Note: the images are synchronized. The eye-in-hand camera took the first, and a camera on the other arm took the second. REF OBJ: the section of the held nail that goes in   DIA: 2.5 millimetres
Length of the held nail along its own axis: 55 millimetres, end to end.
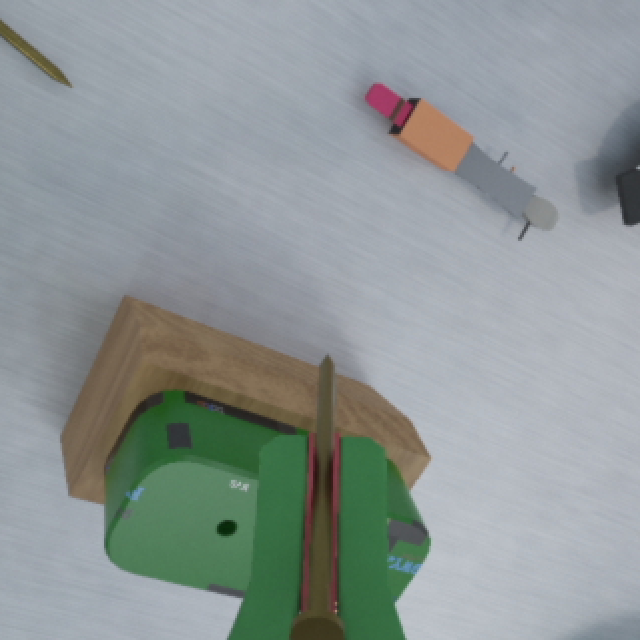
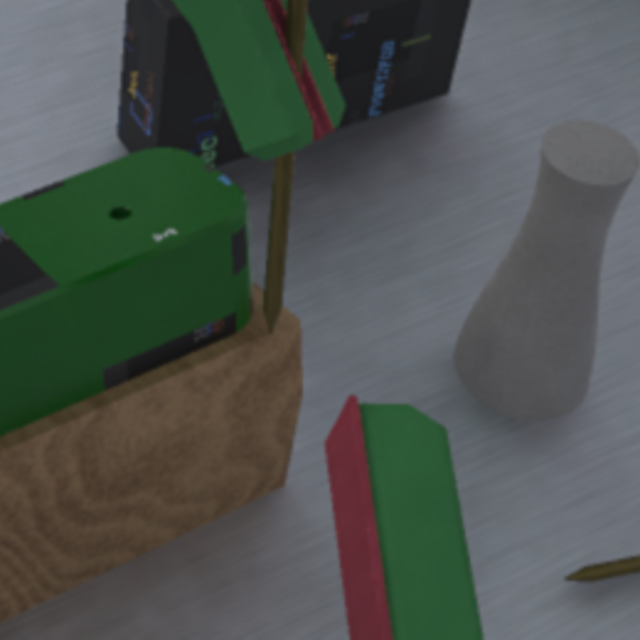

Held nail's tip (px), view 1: [327, 354]
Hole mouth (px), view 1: [227, 528]
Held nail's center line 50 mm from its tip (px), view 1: [318, 599]
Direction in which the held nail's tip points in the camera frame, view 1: [-0.03, -0.41, 0.91]
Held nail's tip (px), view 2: [270, 333]
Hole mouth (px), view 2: [120, 212]
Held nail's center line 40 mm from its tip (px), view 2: [295, 31]
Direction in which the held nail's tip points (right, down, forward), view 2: [-0.03, 0.96, 0.27]
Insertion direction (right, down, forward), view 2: [0.11, 0.88, 0.46]
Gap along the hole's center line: 0 mm
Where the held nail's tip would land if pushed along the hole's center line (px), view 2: [270, 334]
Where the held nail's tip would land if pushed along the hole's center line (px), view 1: [327, 354]

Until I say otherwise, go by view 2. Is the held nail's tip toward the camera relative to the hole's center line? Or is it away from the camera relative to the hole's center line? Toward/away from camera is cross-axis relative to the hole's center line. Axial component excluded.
Toward

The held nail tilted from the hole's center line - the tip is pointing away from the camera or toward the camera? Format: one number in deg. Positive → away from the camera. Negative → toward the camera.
-12

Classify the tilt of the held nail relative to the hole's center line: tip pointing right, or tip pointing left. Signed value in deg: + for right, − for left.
-7
